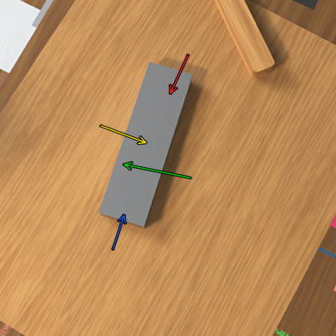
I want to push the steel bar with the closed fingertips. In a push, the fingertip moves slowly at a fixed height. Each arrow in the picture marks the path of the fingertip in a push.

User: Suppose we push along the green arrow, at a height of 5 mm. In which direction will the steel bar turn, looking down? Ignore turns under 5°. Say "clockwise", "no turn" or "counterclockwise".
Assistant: clockwise
